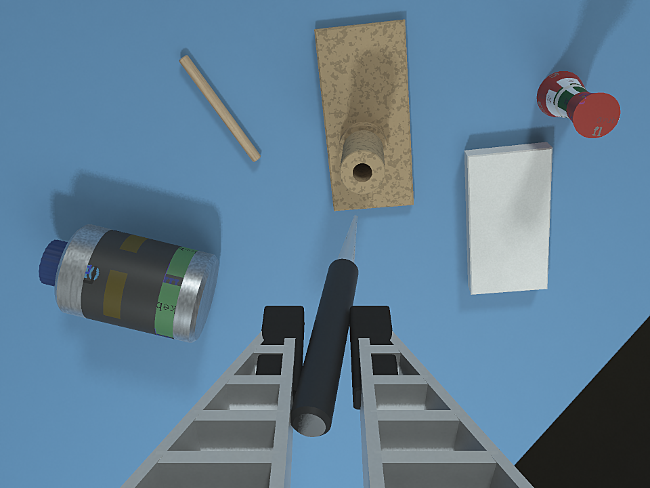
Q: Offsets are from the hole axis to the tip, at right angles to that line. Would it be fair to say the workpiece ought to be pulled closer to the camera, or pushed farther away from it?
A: pulled
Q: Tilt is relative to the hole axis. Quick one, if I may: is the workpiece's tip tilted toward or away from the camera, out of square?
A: Toward
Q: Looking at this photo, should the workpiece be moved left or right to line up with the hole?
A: It should be moved right.
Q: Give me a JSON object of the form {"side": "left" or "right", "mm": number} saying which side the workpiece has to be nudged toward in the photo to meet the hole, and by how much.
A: {"side": "right", "mm": 1.7}
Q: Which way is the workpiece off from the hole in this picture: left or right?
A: left
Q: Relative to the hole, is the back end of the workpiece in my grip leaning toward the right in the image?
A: No
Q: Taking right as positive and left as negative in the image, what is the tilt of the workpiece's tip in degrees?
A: 5°
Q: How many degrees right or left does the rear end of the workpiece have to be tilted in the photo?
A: 5° right.
